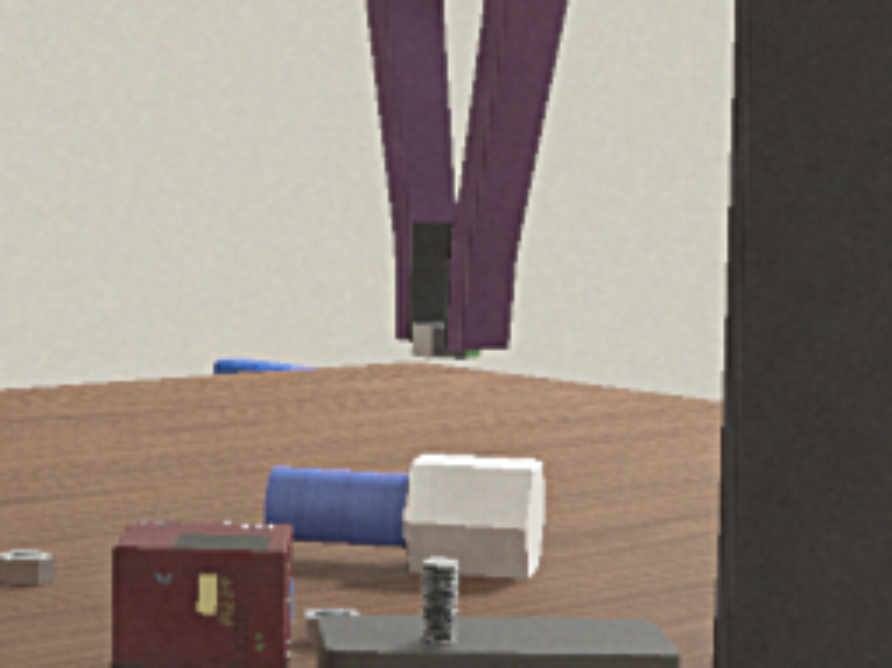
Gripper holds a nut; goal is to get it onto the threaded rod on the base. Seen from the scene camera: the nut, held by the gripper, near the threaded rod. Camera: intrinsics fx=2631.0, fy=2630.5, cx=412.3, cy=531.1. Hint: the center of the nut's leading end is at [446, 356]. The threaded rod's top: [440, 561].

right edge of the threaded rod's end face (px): [458, 561]
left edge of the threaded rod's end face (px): [422, 560]
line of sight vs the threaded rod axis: 80 degrees
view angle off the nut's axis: 85 degrees
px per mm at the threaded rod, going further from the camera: 0.8
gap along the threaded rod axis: 44.6 mm
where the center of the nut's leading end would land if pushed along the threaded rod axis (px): [439, 561]
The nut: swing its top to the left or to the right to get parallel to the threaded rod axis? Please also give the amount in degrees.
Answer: 0 degrees
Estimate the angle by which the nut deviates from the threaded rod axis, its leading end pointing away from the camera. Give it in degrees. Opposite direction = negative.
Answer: 0
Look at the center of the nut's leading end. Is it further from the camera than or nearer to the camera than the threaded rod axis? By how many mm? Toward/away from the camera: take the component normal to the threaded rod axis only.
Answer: Hard to tell from this view: somewhere between 16.0 mm nearer and 2.0 mm further. I'd look again from closer, or from another side.
